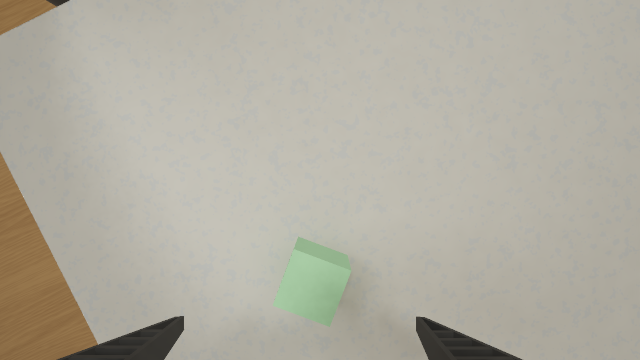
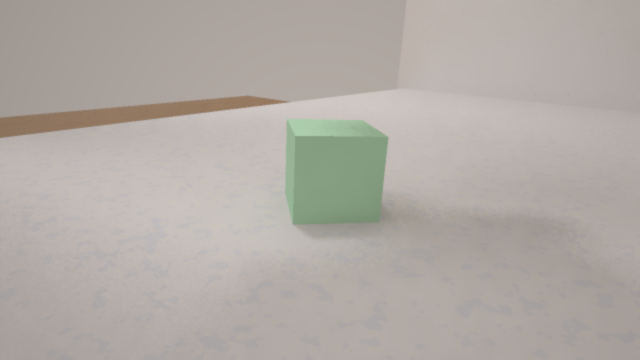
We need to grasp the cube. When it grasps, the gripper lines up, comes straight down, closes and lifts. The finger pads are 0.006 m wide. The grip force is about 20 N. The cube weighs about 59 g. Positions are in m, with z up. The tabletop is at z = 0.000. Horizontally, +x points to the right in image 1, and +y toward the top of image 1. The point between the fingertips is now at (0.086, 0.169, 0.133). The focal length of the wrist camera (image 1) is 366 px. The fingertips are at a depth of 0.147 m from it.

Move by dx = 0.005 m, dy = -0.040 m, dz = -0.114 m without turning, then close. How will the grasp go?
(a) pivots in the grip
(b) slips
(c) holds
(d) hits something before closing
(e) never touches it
b

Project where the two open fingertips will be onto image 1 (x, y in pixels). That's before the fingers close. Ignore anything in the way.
(252, 308) and (381, 308)
